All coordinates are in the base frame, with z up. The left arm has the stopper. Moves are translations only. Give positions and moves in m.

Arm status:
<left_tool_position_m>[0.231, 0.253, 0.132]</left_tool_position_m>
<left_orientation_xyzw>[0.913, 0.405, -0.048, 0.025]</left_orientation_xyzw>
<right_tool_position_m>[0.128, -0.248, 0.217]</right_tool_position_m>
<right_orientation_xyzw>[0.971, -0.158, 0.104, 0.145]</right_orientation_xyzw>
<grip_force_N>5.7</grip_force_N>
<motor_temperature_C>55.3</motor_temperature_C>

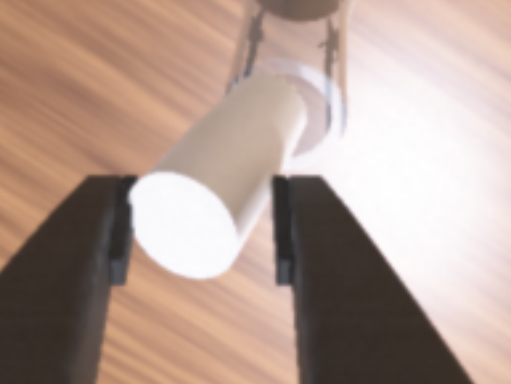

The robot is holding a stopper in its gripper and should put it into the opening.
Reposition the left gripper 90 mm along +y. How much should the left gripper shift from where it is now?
[0.000, 0.090, 0.000]
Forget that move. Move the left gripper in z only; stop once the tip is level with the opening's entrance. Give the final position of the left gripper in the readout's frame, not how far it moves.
[0.231, 0.253, 0.130]
